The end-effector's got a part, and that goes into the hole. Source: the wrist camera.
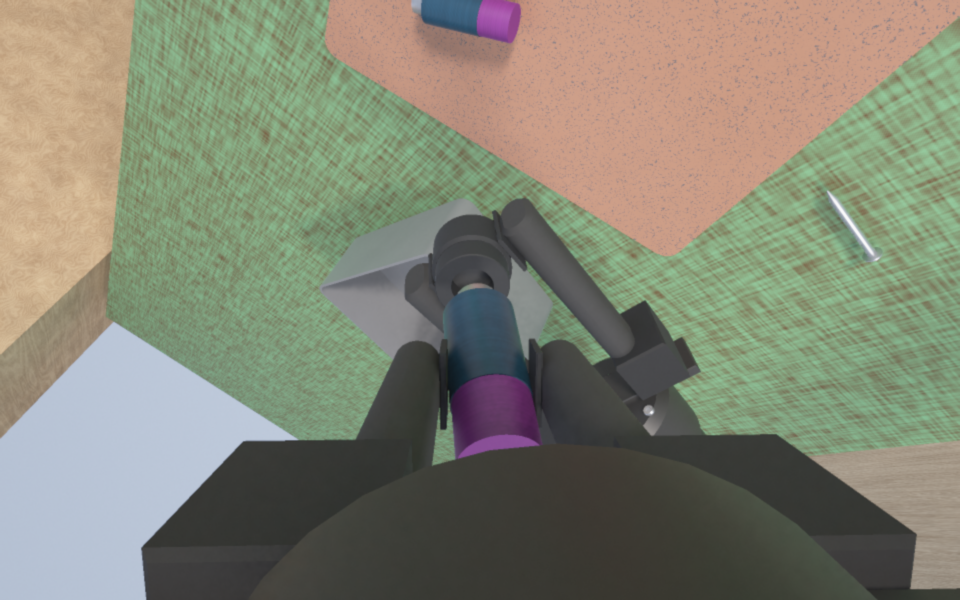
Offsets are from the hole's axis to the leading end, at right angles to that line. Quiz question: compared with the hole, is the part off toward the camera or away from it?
Toward it

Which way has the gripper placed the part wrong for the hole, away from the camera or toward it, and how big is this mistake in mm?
Toward the camera, 4 mm.

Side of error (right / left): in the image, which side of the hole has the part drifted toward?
Right

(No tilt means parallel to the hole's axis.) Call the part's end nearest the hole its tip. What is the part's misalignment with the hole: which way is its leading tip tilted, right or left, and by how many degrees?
Left, 4.1 degrees

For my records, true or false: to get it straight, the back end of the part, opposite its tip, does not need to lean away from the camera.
True
